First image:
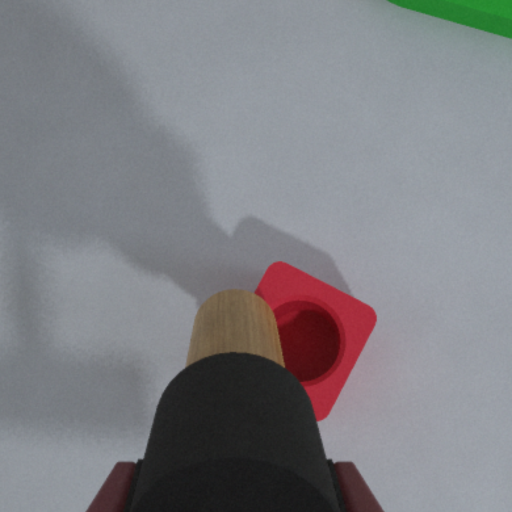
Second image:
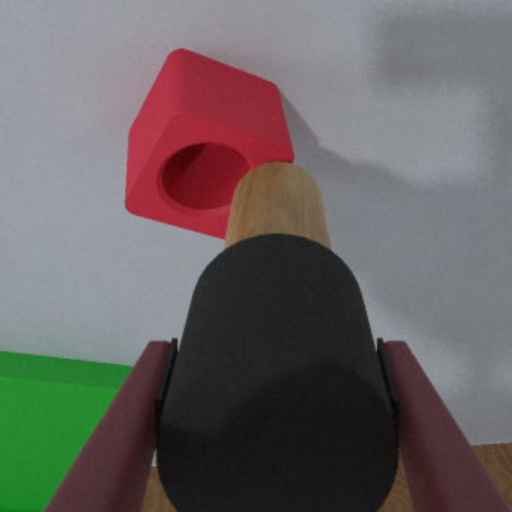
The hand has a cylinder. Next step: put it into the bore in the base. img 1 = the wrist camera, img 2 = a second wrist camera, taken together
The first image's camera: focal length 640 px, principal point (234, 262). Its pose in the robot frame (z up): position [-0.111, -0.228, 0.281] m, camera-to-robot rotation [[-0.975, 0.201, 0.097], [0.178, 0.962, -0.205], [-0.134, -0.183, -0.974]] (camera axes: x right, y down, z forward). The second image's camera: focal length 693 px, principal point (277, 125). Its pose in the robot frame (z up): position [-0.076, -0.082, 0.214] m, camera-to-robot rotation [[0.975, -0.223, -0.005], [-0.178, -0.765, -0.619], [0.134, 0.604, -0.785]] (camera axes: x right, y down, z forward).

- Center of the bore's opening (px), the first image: (299, 340)
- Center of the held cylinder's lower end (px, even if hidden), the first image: (234, 327)
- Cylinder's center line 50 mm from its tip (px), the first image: (234, 381)
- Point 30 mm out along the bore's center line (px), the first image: (295, 334)
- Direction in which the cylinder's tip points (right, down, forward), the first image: [0.00, -0.23, 0.97]
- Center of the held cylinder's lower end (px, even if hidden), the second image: (277, 202)
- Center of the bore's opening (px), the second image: (207, 181)
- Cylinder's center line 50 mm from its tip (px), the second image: (277, 263)
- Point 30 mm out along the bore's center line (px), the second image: (212, 243)
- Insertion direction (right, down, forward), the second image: [-0.13, -0.60, 0.79]
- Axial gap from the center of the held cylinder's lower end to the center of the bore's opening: 9.7 mm
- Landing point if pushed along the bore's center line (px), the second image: (273, 184)
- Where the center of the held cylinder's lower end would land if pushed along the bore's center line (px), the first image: (238, 329)
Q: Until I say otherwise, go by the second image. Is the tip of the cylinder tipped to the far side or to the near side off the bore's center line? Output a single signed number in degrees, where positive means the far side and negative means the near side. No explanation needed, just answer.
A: 25
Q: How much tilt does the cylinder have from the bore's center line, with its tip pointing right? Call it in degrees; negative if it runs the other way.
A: 5
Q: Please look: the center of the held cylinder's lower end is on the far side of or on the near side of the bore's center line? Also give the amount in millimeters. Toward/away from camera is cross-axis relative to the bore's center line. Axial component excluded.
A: Far side, 6.2 mm
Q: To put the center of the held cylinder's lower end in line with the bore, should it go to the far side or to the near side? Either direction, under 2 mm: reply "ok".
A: Near side
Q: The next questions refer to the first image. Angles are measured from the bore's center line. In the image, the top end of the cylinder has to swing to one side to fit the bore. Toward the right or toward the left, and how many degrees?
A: Toward the left, 7°
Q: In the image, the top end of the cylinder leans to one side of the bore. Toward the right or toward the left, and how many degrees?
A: Toward the right, 7°
